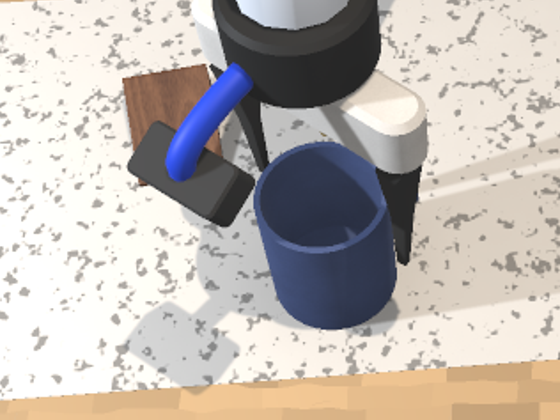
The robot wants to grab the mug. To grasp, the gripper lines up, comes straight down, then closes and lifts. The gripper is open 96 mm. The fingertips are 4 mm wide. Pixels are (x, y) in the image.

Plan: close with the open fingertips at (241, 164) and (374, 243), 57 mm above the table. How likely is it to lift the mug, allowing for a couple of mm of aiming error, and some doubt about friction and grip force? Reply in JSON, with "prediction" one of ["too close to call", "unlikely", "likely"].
{"prediction": "unlikely"}
